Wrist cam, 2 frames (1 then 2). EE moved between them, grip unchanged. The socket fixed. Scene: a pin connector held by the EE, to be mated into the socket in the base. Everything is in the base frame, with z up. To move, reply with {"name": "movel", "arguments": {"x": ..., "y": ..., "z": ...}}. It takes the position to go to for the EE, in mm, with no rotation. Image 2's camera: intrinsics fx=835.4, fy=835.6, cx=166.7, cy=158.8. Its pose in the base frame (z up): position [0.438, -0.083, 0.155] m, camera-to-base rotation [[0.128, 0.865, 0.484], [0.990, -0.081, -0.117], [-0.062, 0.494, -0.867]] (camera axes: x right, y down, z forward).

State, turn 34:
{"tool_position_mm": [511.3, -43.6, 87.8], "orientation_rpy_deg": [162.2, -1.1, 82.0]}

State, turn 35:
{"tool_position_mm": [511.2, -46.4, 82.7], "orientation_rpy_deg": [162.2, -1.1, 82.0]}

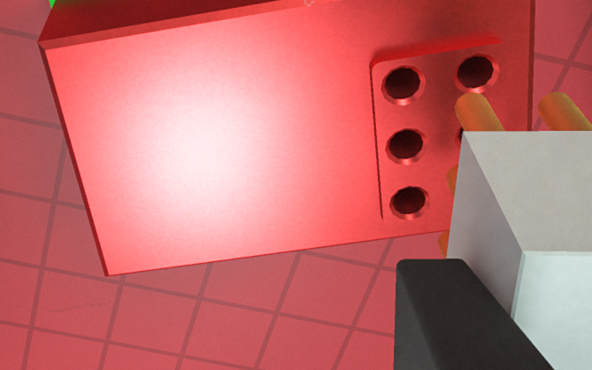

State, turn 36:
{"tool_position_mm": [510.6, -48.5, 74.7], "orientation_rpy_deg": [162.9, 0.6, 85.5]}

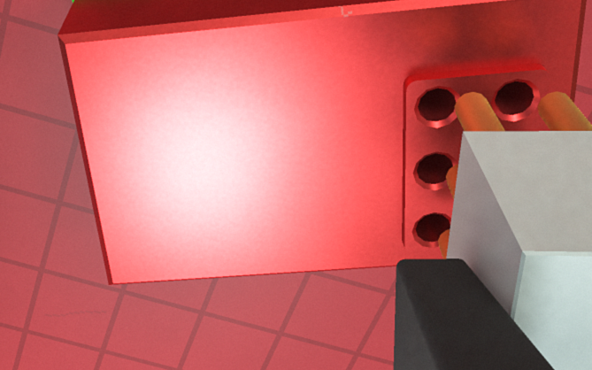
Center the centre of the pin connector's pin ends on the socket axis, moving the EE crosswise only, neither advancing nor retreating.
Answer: {"name": "movel", "arguments": {"x": 513.7, "y": -50.6, "z": 74.7}}
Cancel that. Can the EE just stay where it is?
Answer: {"name": "movel", "arguments": {"x": 510.6, "y": -48.5, "z": 74.7}}
